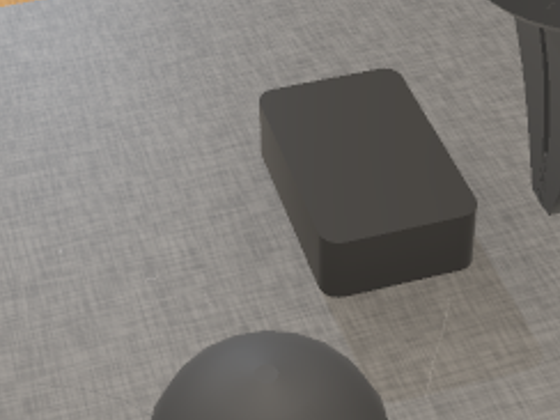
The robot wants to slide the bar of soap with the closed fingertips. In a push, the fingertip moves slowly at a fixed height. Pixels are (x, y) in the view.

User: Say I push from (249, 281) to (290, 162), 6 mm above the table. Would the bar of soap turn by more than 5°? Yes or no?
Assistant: Yes

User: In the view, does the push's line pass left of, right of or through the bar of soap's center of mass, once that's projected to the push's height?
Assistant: Left of it

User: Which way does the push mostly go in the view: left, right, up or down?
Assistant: up
